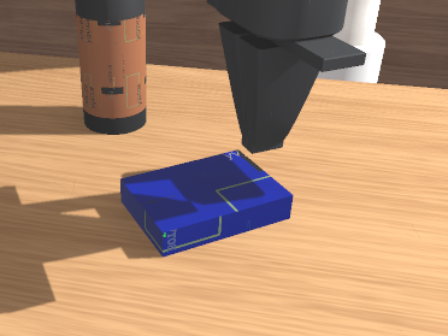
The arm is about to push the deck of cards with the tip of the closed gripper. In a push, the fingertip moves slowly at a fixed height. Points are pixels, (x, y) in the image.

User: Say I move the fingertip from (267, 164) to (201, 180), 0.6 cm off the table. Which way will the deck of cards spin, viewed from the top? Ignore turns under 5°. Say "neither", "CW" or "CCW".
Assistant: CCW

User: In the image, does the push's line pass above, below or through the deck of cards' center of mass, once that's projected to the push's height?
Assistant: Above it

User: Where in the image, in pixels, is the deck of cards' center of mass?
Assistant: (204, 198)

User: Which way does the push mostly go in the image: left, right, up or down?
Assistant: left
